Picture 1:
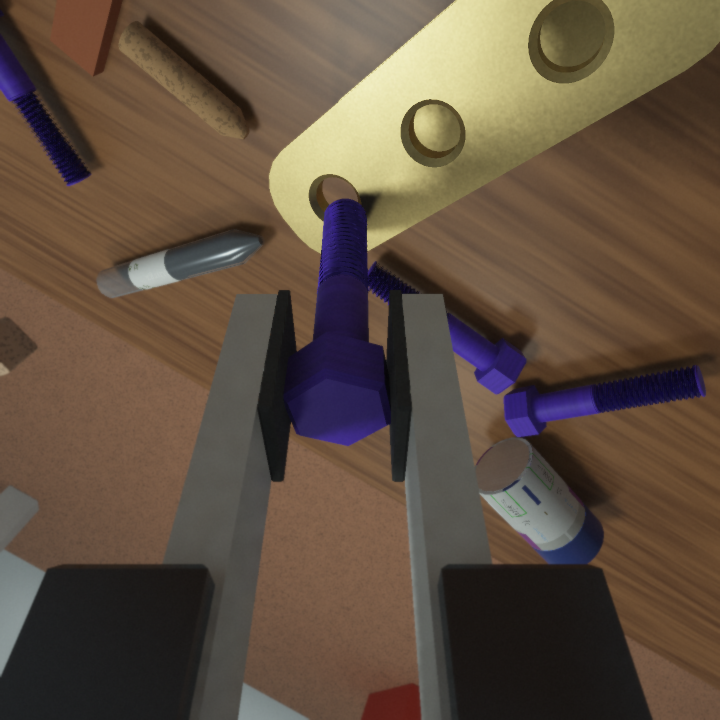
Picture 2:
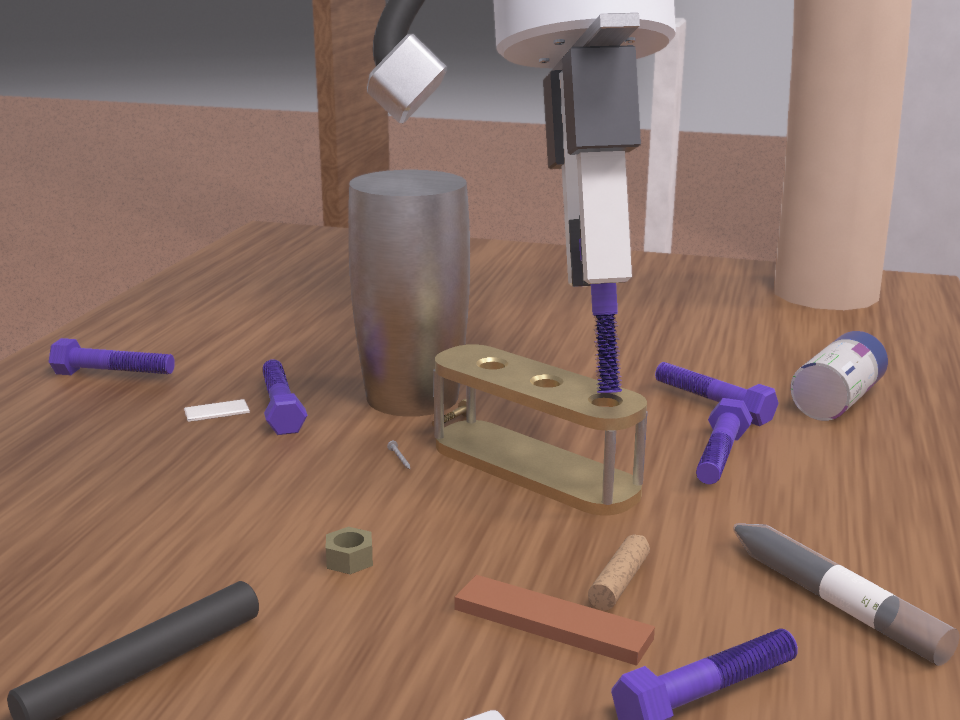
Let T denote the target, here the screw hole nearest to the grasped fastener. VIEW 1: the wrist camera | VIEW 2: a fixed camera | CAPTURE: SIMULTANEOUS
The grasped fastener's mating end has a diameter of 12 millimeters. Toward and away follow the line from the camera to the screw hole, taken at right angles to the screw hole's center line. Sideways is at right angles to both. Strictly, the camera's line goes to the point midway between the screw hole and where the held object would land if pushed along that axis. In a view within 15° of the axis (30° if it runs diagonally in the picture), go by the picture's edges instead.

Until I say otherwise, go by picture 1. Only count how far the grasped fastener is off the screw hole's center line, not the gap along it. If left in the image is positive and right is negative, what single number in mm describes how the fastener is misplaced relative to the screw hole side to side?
-5 mm
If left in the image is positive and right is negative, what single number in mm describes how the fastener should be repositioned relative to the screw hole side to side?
+5 mm
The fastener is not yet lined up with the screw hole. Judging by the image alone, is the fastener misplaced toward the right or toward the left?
Toward the right
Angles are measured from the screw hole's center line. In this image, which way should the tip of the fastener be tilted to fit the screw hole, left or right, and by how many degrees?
Right, 16 degrees
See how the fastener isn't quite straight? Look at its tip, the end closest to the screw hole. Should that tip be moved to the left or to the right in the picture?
Right
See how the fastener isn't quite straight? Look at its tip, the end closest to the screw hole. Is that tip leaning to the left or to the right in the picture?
Left
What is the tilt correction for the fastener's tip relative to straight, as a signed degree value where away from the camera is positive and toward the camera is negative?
-13°
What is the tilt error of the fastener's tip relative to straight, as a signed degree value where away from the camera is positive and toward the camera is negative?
+13°
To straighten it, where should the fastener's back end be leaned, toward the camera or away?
It should be leaned away from the camera.
